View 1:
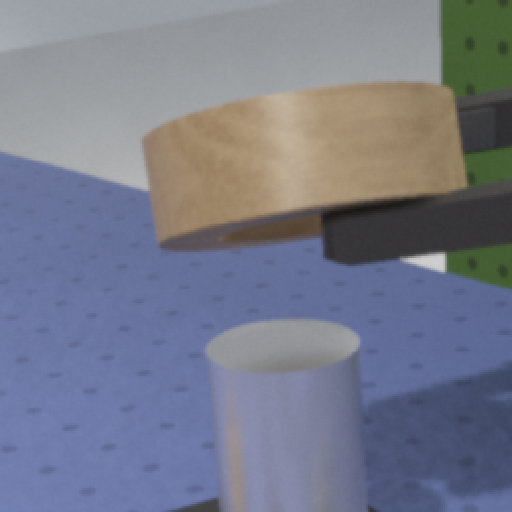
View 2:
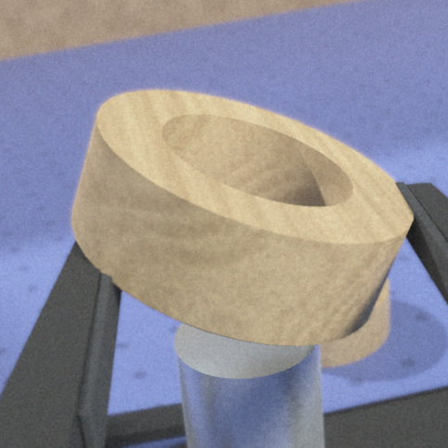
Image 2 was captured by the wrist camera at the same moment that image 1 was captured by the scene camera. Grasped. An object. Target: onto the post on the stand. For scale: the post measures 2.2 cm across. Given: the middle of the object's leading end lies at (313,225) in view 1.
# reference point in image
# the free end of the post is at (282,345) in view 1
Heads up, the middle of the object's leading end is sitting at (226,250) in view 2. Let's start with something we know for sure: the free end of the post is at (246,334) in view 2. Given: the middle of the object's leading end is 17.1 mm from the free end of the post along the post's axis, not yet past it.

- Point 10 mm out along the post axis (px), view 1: (278,277)
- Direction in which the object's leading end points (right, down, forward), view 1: [0.15, 0.99, 0.06]
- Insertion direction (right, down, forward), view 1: [0.05, 0.91, 0.42]
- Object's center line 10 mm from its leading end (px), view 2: (248,186)
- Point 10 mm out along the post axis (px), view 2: (241,276)
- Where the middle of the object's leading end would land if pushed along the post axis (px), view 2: (236,354)
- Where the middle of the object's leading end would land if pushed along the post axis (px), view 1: (319,343)
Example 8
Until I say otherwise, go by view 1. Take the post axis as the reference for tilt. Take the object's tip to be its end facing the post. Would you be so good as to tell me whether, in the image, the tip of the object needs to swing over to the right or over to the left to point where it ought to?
It needs to swing 5.3° over to the left.
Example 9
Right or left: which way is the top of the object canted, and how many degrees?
Left, 5.3 degrees
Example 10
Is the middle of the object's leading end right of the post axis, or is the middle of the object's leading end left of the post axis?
Right
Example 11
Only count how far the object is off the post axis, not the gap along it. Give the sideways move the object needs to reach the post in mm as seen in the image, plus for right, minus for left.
-5.3 mm
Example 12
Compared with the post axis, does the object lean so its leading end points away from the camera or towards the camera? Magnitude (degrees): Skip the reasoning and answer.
Towards, 21.3°
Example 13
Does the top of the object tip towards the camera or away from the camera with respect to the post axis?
Away
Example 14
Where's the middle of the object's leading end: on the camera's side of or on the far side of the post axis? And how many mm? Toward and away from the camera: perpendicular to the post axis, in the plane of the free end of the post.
Camera's side, 0.2 mm
